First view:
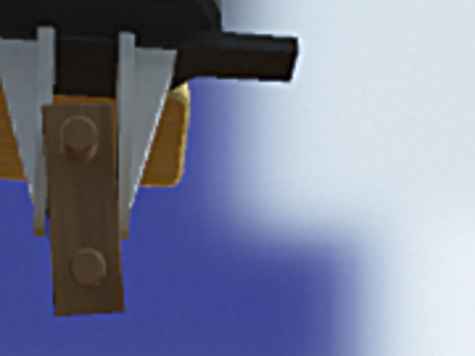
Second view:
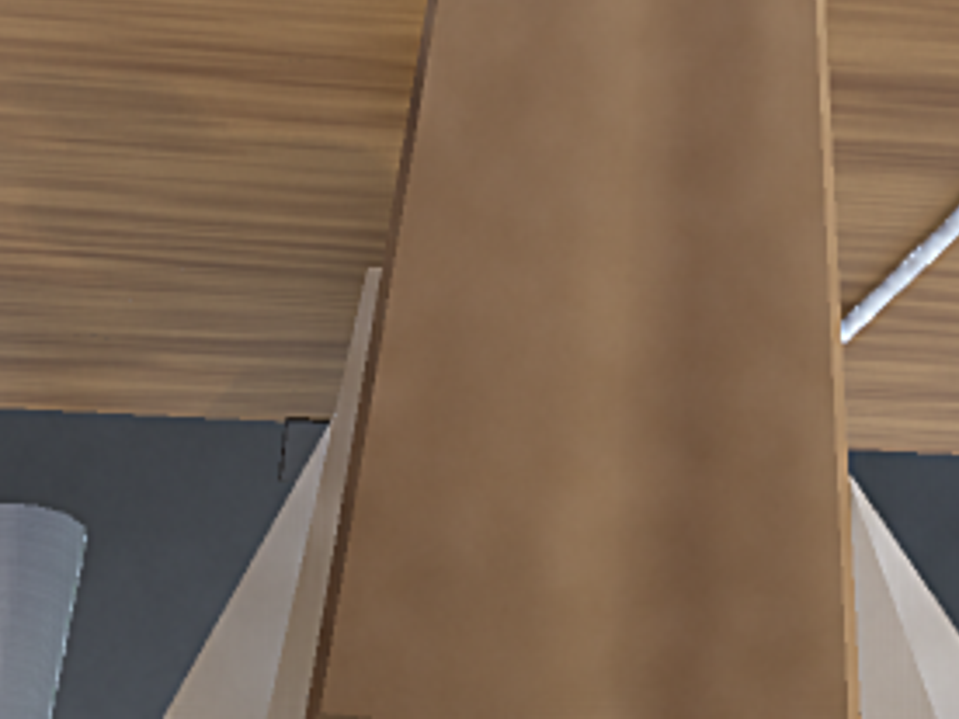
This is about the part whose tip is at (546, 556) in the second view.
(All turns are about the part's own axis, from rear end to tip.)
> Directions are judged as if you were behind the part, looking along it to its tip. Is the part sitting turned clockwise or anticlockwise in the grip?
clockwise
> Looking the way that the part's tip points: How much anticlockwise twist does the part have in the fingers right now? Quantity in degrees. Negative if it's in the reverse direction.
-5
